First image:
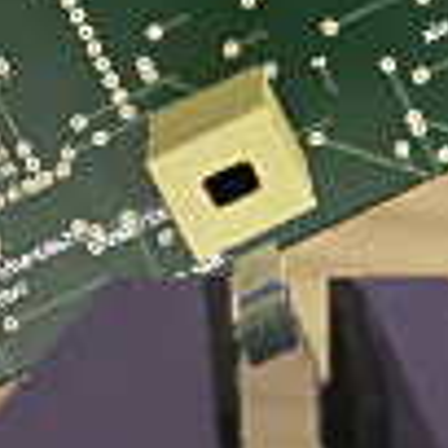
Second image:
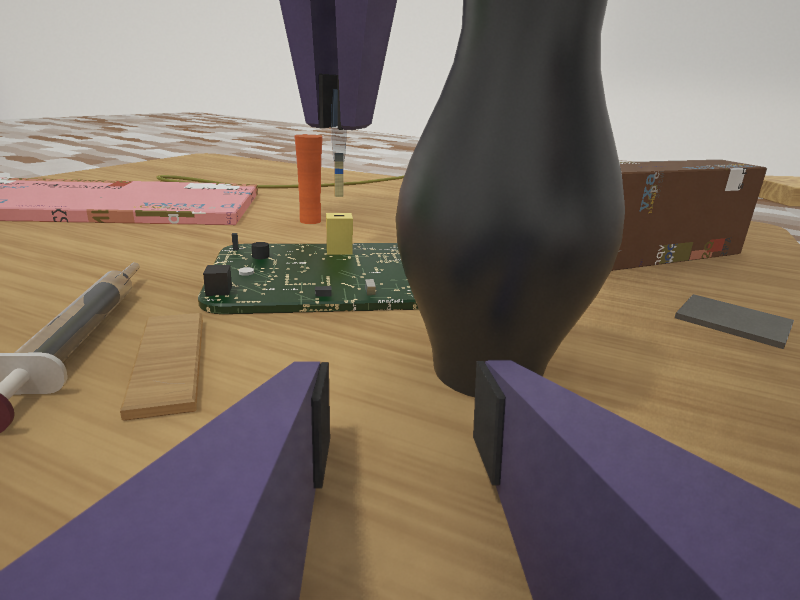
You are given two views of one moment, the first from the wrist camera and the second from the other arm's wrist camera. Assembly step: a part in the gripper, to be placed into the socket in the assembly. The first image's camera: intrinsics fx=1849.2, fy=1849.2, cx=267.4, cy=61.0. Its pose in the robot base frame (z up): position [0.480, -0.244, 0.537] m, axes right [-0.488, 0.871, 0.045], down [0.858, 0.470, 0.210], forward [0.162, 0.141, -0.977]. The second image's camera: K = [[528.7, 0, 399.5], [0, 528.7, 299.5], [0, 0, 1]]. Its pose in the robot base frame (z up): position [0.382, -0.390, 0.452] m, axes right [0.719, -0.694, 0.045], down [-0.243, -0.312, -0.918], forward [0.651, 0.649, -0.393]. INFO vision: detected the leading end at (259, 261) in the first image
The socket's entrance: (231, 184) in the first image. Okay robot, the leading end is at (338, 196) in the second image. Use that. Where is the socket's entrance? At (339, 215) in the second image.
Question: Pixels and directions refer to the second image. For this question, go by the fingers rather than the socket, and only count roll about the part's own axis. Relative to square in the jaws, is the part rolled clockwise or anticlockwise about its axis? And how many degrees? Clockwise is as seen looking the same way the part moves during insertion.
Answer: Anticlockwise, 27°

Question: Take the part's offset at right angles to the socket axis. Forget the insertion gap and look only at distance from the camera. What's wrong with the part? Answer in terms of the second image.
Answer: Too far from the camera.

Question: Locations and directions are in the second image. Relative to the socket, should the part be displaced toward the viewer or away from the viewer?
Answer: Toward the viewer

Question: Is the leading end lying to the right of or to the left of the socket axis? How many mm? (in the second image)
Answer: 0 mm

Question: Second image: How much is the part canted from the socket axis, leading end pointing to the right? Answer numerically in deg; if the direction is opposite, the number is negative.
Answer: 0

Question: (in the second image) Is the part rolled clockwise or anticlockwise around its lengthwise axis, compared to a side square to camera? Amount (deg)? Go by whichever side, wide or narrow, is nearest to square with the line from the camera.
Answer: Can't tell exactly from this view: somewhere between 33° clockwise and 20° anticlockwise. I'd look again from closer, or from another side.
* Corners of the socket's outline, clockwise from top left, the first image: (201, 181), (247, 158), (262, 187), (216, 210)
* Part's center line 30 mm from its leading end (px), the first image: (279, 421)
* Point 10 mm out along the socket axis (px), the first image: (235, 222)
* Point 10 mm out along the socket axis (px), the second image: (339, 191)
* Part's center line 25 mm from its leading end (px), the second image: (338, 132)
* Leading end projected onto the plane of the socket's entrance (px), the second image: (338, 213)
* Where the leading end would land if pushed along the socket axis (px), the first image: (255, 233)

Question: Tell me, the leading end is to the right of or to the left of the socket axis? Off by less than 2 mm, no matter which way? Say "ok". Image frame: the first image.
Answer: ok
